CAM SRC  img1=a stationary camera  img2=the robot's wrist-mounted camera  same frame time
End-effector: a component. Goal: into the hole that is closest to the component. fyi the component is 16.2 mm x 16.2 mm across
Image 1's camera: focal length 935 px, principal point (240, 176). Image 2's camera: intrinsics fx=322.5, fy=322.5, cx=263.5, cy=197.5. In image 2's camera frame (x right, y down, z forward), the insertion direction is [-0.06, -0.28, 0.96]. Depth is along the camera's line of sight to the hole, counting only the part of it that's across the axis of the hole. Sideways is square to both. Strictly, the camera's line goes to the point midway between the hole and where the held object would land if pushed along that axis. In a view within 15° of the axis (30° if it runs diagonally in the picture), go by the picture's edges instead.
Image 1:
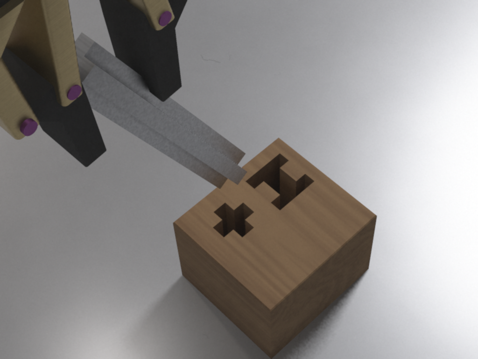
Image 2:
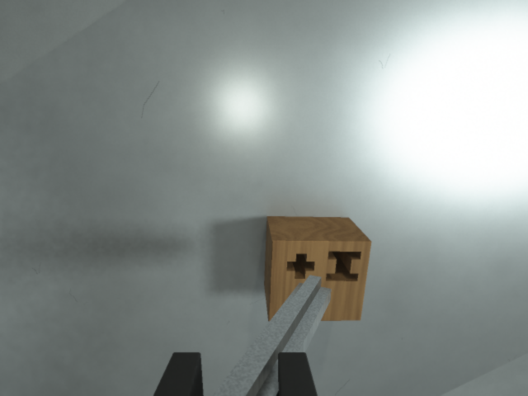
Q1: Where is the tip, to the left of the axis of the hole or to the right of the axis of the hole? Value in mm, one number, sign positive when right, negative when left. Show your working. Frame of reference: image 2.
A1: Tip at (314, 291), hole at (300, 266)
Gap along the axis ≈ 31.7 mm
Pushed straight in, it lands at (303, 261)
Its miss has a component of 4.2 px right
Scale that way ≈ 1.67 px/mm
Offset = 4.2 / 1.67 = 2.5 mm
Answer: 2.5
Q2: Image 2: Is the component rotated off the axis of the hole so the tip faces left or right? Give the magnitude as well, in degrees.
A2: Right, 23 degrees
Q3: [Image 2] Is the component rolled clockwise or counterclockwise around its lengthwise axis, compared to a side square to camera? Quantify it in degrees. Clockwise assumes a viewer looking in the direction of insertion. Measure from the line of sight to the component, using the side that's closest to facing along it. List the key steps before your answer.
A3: Across its tip, its midline runs from (299, 288) to (330, 294)
Square to the camera, that would run from (301, 281) to (328, 300)
So it's rolled about 26° counterclockwise
Answer: Counterclockwise, 26 degrees
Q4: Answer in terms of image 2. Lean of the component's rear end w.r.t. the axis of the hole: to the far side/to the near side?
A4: Near side
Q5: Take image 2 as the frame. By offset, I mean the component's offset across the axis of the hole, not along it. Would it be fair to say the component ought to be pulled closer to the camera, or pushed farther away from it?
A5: pushed
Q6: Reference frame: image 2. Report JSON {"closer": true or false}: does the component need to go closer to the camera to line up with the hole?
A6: {"closer": false}
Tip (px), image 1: (227, 167)
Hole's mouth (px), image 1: (233, 219)
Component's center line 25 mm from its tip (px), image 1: (195, 145)
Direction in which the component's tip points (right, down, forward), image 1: [0.43, 0.29, 0.86]
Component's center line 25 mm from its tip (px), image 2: (300, 314)
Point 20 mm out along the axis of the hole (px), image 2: (307, 284)
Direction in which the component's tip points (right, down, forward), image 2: [0.40, -0.14, 0.91]
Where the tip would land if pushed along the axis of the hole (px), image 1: (231, 213)
